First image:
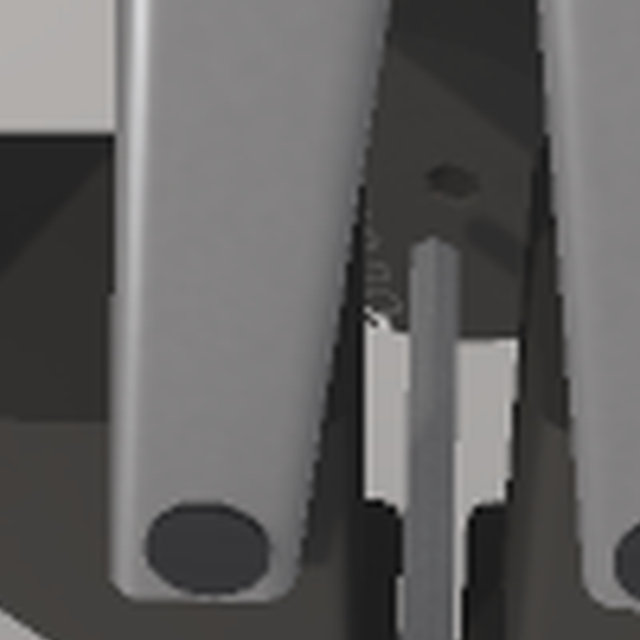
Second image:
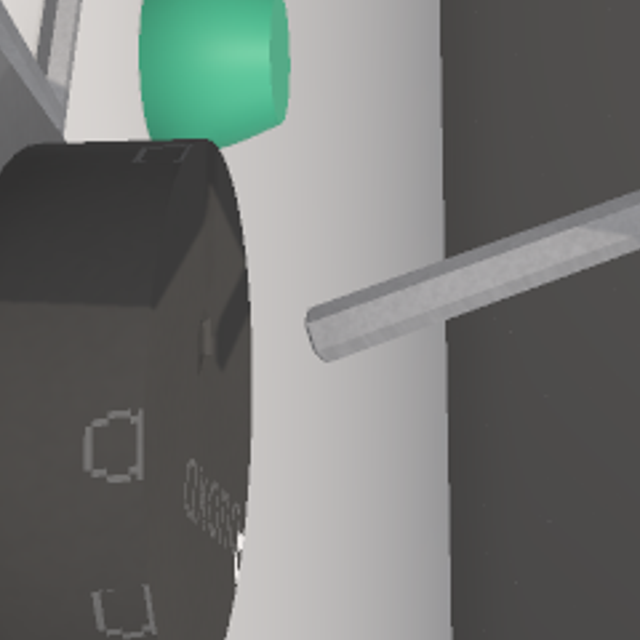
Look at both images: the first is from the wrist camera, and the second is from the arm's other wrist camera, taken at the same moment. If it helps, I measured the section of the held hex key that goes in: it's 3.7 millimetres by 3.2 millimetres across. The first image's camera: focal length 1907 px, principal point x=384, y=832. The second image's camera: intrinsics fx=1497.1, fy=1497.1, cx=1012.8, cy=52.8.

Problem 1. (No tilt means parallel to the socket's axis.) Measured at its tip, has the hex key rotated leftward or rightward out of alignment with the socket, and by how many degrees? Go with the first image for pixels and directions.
Leftward, 9°
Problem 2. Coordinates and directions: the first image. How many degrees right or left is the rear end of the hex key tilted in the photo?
9° right.
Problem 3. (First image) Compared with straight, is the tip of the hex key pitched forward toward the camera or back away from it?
The tip is pitched back away from the camera.
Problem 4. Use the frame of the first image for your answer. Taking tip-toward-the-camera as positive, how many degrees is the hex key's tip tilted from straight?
-16 degrees
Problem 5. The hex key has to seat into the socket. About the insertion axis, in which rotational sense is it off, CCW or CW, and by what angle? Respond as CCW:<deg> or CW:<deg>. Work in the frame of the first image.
CW:12
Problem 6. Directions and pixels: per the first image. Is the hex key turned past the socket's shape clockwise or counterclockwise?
clockwise
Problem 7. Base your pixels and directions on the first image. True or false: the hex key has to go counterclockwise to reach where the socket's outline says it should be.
True.
